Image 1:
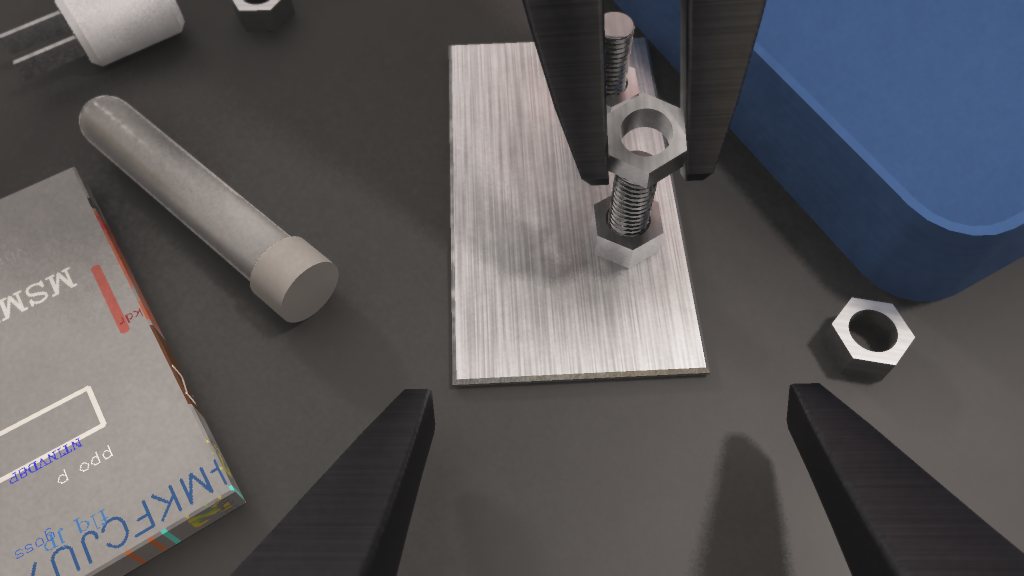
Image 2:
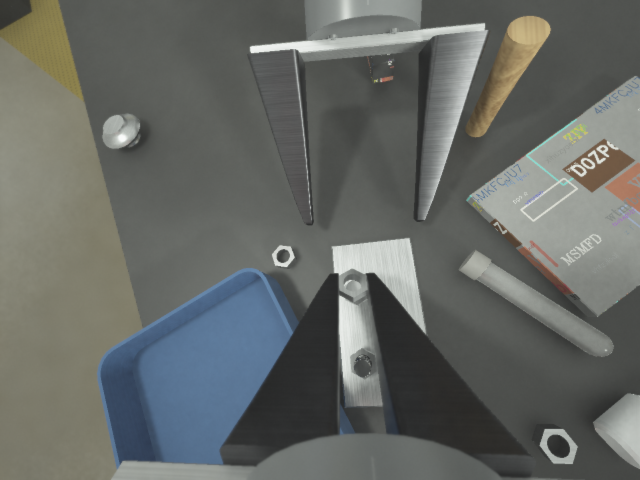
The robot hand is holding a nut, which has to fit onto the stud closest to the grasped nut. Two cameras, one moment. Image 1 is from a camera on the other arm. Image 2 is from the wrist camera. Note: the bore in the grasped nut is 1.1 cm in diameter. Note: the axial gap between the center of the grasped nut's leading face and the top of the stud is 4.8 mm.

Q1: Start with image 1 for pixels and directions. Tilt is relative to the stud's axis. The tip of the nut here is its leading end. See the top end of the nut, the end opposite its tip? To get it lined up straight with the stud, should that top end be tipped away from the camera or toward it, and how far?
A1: Away from the camera, 16 degrees.
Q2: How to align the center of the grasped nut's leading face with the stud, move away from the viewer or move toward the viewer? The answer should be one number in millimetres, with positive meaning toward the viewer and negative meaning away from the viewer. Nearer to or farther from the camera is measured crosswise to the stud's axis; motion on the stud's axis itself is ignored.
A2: 1
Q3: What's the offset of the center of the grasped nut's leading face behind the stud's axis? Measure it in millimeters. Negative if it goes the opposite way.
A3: 1
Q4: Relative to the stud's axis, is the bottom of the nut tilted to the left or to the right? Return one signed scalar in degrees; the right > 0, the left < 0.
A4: 2
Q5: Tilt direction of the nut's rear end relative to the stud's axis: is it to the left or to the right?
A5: Left
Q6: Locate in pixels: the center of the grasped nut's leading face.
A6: [644, 149]
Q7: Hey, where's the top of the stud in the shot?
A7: [638, 166]
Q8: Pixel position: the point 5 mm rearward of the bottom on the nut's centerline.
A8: [645, 139]
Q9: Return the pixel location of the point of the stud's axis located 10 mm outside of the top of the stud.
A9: [644, 136]
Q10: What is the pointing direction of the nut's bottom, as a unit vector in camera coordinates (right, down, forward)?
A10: [0.10, 0.27, 0.96]
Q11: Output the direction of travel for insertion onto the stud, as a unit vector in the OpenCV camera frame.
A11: [0.01, 0.51, 0.86]
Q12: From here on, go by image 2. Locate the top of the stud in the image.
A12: [354, 288]
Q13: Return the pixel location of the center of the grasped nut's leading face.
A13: [352, 288]
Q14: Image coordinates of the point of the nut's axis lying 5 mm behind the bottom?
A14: [352, 284]
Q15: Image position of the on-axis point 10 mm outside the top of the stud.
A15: [353, 285]
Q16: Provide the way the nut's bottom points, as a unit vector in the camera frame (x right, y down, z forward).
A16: [0.08, 0.54, 0.84]
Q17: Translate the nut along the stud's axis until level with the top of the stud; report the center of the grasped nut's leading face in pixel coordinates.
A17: [353, 289]
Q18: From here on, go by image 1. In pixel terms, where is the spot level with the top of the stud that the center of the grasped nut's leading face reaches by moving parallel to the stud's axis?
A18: [641, 164]
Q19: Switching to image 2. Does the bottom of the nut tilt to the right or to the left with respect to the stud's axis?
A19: Left
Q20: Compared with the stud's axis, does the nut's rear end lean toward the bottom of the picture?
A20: No
